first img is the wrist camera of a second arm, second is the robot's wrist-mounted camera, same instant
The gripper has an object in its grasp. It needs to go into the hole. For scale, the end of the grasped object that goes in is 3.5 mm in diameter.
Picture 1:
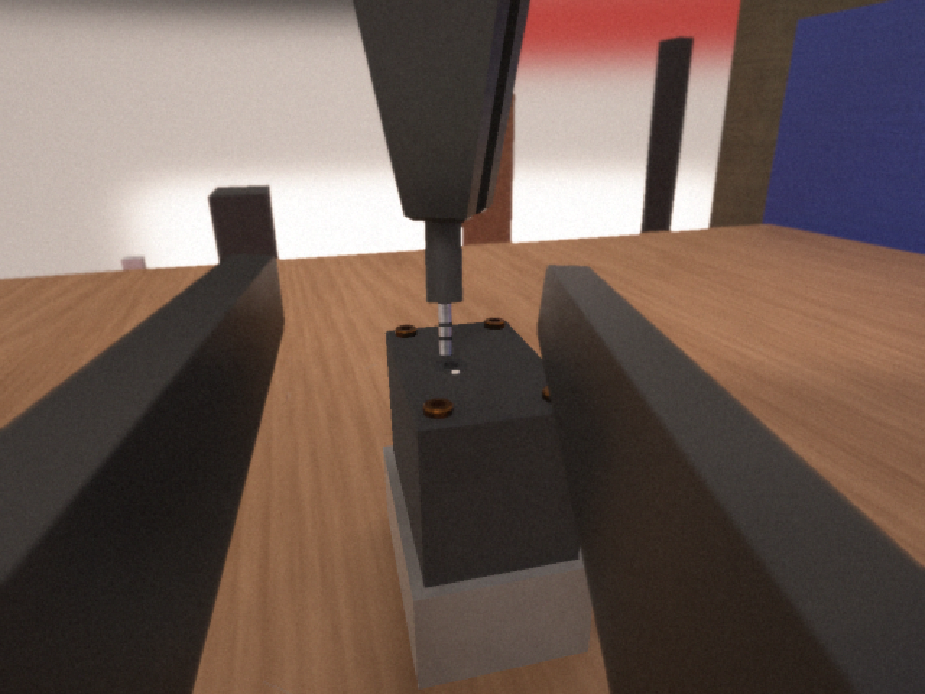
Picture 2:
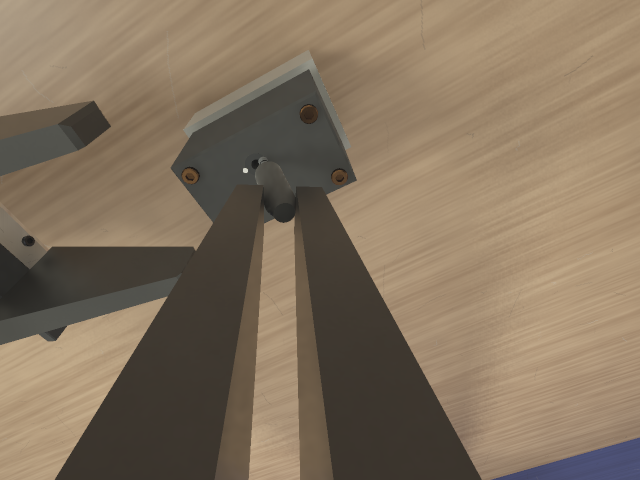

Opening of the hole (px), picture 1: [451, 365]
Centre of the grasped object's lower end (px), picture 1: [446, 355]
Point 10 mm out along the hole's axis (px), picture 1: [450, 328]
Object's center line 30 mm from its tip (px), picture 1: [443, 236]
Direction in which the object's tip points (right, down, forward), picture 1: [0.02, 0.98, 0.18]
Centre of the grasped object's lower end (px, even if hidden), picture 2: [263, 160]
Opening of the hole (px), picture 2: [256, 164]
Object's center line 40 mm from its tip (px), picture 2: [282, 208]
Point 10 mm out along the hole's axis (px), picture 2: [254, 175]
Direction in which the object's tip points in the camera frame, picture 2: [-0.25, -0.51, 0.82]
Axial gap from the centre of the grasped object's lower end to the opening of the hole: 1 mm
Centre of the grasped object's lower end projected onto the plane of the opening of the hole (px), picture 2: [263, 159]
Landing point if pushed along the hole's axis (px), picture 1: [446, 360]
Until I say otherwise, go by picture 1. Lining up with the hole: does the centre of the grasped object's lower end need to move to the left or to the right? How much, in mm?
Right, 1 mm
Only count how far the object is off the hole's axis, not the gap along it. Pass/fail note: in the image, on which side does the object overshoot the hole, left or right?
Left
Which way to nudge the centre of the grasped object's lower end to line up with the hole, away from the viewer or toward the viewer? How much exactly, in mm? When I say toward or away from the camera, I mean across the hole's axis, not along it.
Toward, 3 mm
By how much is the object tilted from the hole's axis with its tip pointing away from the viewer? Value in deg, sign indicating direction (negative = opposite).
-11
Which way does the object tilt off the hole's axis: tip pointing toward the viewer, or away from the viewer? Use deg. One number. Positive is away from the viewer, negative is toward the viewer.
-11
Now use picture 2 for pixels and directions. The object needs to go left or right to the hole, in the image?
Left
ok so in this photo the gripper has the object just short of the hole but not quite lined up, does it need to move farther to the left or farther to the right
farther to the left
